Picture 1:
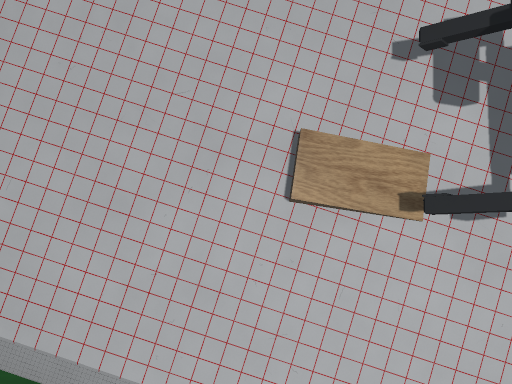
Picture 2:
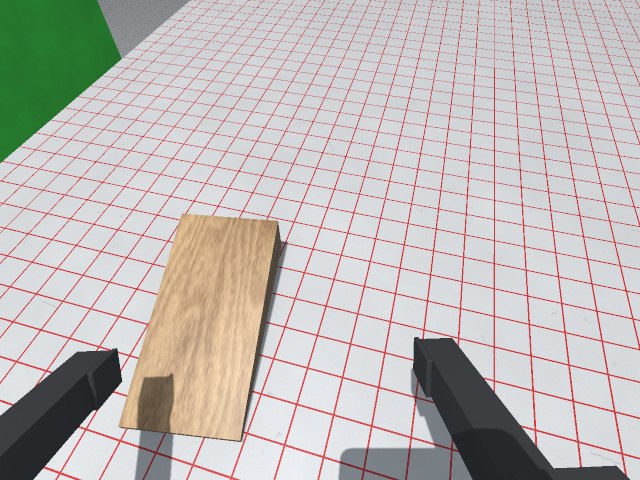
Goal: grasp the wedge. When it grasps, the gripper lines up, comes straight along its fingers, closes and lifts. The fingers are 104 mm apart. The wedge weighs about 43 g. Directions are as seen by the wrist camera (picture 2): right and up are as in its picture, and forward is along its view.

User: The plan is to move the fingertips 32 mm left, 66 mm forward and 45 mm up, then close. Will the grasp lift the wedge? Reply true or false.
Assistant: true

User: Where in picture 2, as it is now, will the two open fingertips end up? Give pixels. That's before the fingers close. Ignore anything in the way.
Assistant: (123, 239) and (322, 232)
